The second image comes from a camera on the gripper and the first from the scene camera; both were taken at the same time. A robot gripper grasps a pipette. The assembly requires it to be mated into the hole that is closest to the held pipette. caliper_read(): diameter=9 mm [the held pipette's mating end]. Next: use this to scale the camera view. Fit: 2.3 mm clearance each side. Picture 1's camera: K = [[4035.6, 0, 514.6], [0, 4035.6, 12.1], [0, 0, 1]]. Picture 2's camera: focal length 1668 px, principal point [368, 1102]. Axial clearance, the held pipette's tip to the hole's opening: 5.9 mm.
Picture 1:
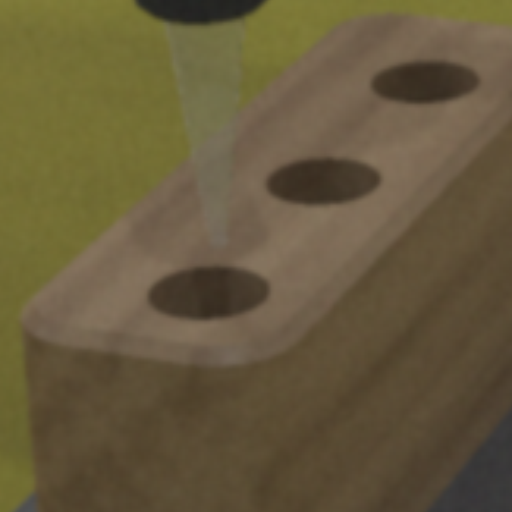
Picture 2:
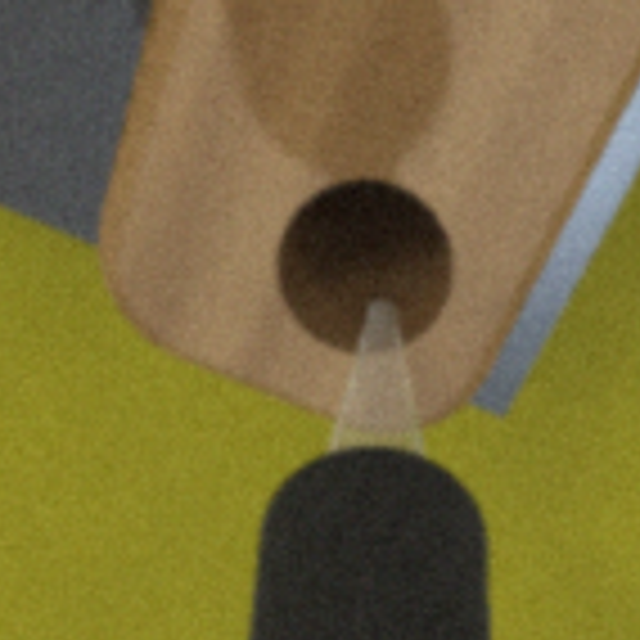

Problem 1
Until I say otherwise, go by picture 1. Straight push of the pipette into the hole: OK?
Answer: Yes. It's lined up and straight, so slide it straight in.
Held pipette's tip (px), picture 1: [218, 243]
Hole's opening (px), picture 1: [208, 292]
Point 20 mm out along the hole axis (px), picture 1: [198, 125]
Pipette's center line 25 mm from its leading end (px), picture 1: [205, 31]
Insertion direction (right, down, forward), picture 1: [0.03, 0.93, 0.37]
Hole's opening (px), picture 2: [365, 270]
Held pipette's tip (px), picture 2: [382, 311]
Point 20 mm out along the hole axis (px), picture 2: [357, 416]
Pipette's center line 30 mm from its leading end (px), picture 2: [373, 555]
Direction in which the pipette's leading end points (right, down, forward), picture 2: [0.02, -0.80, 0.59]
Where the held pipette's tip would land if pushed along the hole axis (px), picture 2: [383, 271]
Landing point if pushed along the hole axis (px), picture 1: [221, 292]
